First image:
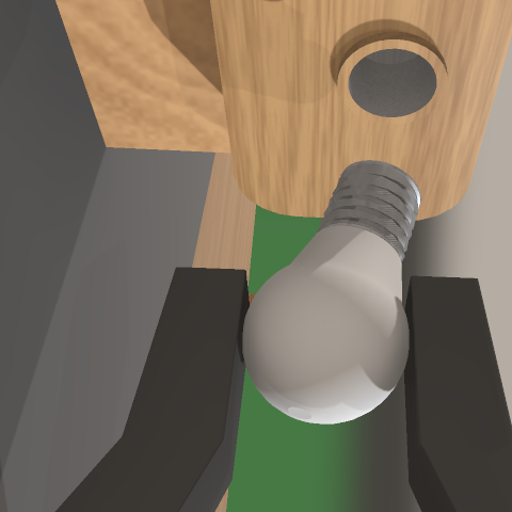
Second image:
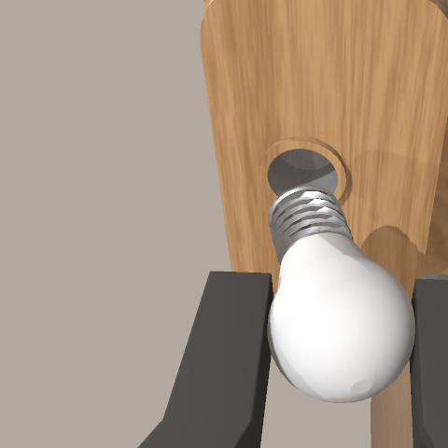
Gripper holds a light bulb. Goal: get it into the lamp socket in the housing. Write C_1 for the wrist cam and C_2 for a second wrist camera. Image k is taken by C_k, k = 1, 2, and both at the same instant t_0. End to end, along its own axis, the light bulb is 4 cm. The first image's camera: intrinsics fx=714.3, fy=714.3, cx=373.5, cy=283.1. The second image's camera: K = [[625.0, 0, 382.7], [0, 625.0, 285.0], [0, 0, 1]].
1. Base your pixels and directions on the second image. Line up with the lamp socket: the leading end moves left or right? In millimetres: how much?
left, 1.1 mm

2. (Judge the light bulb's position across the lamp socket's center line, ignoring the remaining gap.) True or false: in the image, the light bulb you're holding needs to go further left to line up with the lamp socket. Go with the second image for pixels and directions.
True

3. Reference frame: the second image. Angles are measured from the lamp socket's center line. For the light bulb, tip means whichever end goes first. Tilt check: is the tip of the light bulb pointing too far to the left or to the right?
left

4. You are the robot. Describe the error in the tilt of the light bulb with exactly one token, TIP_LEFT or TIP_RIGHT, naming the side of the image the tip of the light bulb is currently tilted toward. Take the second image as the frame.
TIP_LEFT

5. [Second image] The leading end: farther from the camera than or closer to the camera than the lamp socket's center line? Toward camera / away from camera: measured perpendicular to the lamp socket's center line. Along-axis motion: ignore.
closer

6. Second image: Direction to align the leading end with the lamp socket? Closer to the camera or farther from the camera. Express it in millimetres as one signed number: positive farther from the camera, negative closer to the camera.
5.5
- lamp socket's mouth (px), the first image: (392, 84)
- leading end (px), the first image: (380, 189)
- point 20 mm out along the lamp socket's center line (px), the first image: (394, 174)
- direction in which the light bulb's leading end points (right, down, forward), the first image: [0.27, -0.80, 0.54]
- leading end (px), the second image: (304, 213)
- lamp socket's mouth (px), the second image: (302, 178)
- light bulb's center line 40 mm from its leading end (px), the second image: (360, 385)
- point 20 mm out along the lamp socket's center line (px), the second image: (295, 240)
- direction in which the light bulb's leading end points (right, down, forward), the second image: [-0.29, -0.70, 0.65]
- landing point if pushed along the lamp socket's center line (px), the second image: (310, 157)
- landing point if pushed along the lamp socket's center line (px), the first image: (379, 108)
